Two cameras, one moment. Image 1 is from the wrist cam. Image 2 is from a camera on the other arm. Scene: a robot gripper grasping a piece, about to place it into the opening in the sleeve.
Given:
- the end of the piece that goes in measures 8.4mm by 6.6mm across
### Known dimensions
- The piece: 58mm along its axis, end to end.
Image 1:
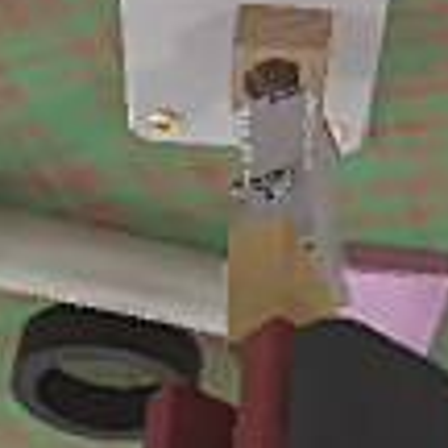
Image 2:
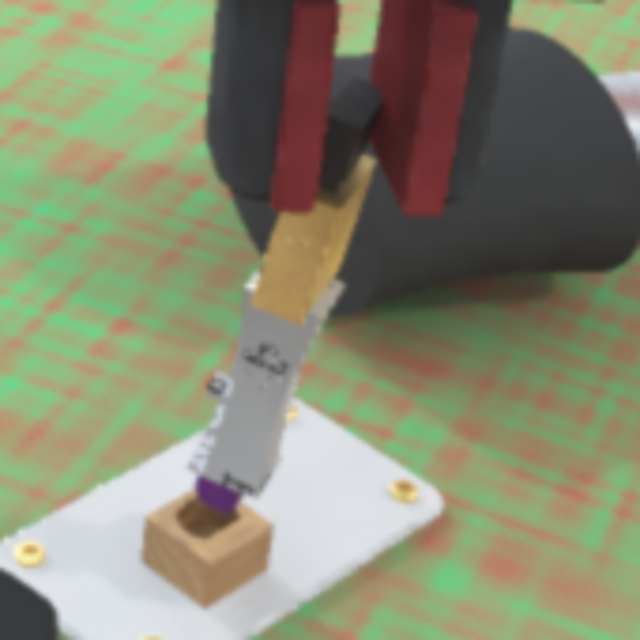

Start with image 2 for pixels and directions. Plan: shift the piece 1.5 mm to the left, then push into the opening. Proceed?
Not yet. Tilt the piece's back end 10° to the left and 5° toward the viewer, pivoting on its tip. Roll it 25° clockwise, as seen from its back end. Then make that move, and slide it straight in.
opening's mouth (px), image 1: (277, 84)
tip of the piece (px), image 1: (286, 106)
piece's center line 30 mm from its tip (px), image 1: (290, 267)
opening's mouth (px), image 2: (210, 517)
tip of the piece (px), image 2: (224, 494)
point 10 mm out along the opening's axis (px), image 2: (217, 458)
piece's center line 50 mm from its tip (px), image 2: (338, 159)
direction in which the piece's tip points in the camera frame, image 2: [-0.22, 0.72, 0.66]
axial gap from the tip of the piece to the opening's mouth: 4.6 mm
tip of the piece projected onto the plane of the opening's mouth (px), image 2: (220, 521)
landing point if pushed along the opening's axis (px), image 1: (289, 81)
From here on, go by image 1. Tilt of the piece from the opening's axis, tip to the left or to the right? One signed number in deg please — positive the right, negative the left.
-4
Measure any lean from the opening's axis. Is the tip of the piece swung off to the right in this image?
No.
